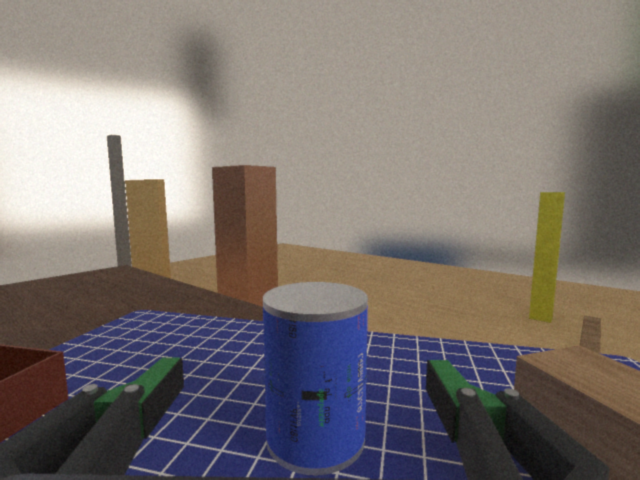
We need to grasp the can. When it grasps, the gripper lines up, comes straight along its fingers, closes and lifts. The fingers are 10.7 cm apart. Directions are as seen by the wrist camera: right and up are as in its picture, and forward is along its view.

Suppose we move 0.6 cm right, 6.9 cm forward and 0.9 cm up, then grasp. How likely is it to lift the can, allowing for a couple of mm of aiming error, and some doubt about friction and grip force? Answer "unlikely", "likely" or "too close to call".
unlikely

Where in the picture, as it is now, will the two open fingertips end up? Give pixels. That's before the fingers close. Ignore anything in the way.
(235, 317) and (403, 318)

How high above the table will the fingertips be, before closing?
10.4 cm

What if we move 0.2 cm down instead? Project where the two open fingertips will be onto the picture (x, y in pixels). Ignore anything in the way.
(183, 376) and (426, 379)

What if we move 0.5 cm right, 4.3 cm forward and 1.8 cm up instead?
(221, 311) and (410, 312)

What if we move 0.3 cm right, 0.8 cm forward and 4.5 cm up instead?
(196, 268) and (427, 269)

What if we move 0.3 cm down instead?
(183, 378) and (426, 381)

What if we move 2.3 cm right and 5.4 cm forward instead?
(257, 338) and (437, 339)

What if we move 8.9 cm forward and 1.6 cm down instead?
(233, 347) and (387, 348)

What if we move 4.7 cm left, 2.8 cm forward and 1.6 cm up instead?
(114, 321) and (318, 323)
